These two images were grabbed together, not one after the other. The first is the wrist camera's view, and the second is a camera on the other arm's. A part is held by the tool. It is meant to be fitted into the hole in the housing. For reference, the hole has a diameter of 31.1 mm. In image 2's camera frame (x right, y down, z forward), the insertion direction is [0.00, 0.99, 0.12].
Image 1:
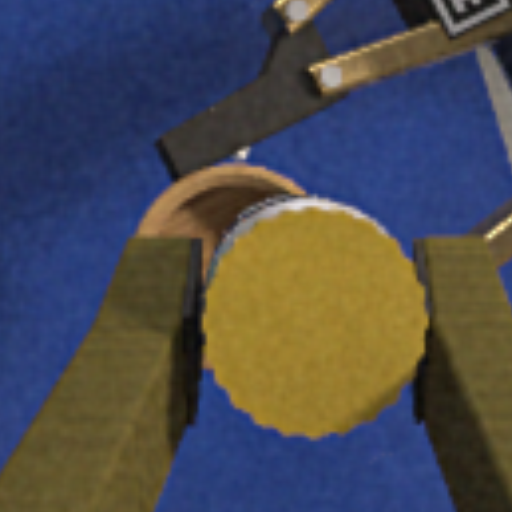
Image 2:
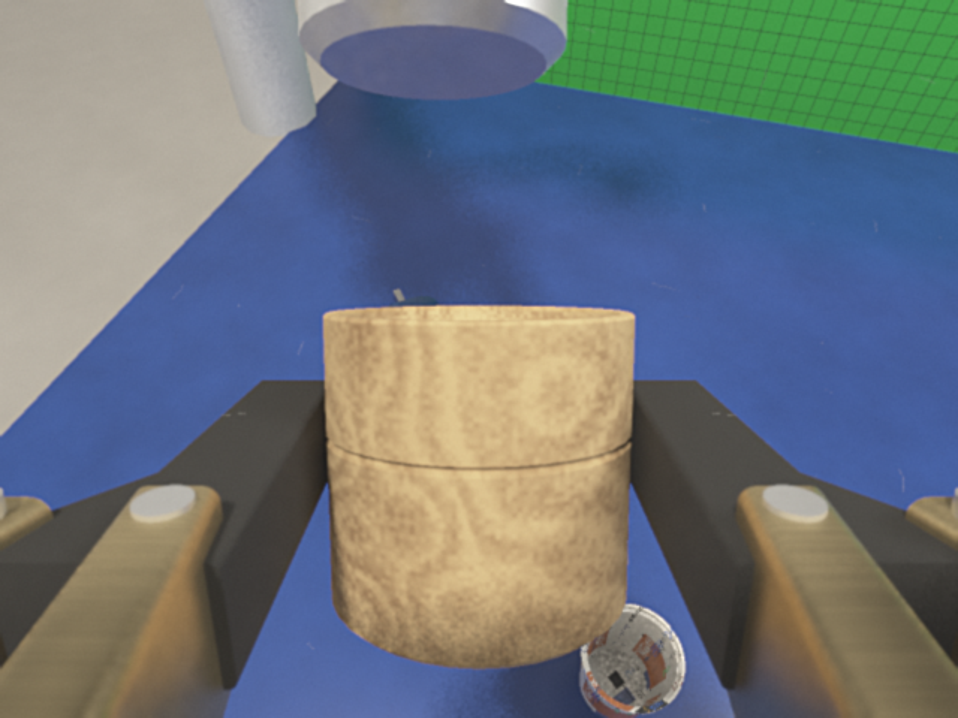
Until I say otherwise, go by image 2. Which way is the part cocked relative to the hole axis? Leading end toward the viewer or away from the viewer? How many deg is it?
away, 0.1 degrees
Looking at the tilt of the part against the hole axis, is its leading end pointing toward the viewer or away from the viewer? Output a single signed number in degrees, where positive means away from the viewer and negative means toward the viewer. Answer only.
0.1
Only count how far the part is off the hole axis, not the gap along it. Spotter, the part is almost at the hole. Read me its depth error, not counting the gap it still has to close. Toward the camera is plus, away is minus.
+8.8 mm
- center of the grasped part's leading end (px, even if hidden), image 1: (293, 279)
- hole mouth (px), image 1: (233, 268)
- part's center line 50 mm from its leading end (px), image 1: (310, 311)
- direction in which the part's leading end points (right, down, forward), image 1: [-0.12, 0.11, 0.99]
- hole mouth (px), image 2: (478, 311)
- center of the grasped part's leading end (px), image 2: (434, 68)
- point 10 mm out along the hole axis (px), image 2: (478, 231)
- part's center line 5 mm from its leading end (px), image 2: (434, 19)
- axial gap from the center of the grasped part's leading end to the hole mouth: 26.6 mm
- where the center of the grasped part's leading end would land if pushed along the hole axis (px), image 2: (436, 315)
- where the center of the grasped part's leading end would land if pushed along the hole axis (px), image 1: (287, 268)
